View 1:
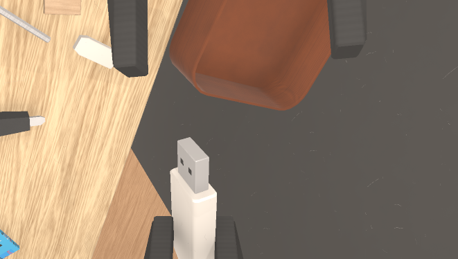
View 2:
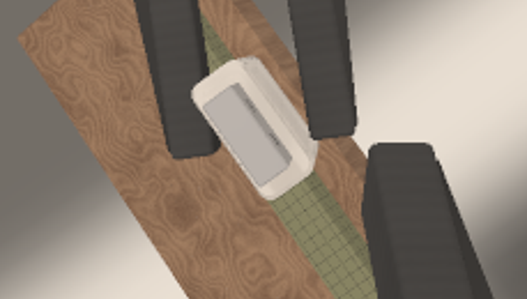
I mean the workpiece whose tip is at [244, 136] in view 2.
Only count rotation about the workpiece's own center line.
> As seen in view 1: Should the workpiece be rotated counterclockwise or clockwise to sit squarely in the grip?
clockwise
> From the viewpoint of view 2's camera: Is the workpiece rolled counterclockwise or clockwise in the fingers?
counterclockwise
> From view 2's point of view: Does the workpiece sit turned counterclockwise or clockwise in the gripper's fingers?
counterclockwise
